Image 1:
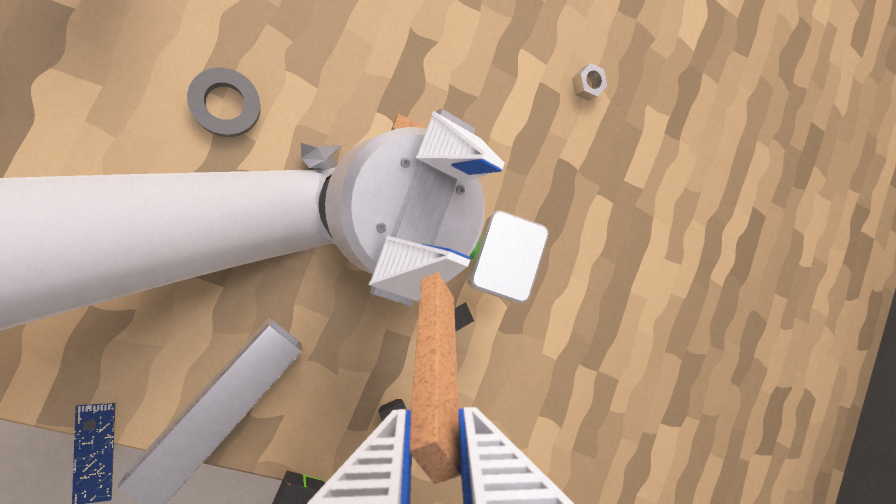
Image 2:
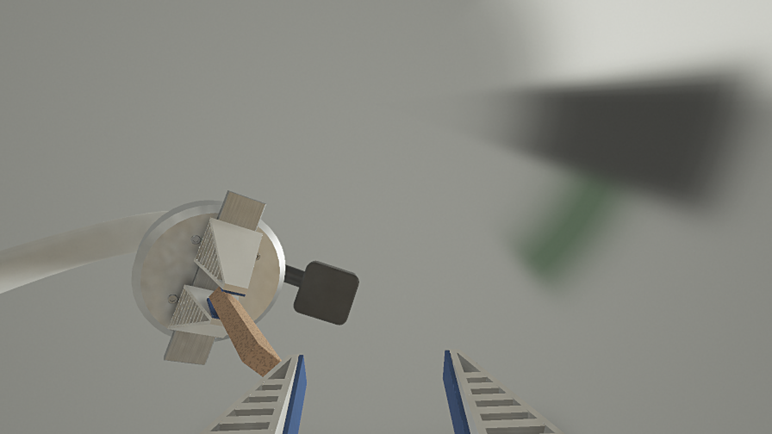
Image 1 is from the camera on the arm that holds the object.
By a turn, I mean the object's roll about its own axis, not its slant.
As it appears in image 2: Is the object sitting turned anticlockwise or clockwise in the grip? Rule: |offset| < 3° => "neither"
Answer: clockwise
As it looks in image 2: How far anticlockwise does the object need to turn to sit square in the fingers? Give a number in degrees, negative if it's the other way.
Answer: 26
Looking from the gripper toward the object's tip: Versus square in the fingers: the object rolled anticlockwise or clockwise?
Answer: anticlockwise
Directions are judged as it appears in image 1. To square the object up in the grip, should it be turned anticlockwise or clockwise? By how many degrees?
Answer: clockwise, 26°
